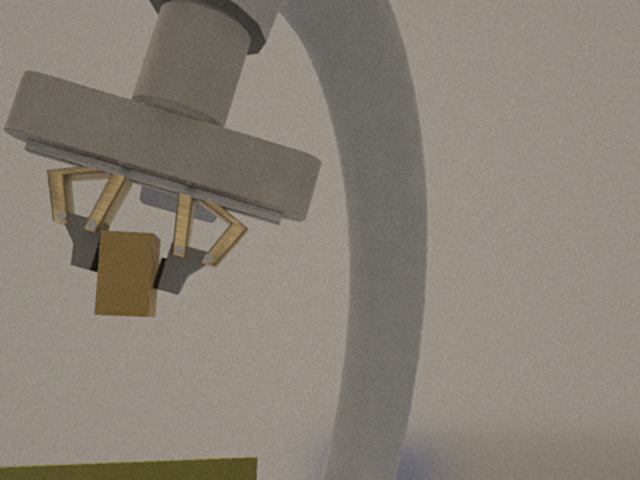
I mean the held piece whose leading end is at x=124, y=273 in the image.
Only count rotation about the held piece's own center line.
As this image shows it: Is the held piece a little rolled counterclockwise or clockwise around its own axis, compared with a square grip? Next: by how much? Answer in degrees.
Counterclockwise, 13°
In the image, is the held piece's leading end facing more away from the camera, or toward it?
Toward
